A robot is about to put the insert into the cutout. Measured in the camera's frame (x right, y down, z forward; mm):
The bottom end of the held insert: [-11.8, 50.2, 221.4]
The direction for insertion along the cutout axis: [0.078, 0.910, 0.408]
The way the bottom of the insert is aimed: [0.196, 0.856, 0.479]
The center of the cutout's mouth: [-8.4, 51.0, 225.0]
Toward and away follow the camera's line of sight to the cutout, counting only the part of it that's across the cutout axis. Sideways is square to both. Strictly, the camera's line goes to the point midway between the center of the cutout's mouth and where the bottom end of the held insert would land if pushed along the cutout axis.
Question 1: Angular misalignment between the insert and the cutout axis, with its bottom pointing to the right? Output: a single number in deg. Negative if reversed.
+7

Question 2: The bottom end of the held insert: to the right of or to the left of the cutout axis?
Left

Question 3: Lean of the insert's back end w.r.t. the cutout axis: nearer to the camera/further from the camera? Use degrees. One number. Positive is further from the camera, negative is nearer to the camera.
-4

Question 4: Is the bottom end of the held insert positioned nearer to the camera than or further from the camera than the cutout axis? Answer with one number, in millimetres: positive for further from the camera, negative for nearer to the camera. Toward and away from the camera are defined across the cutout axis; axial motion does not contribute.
-2.6
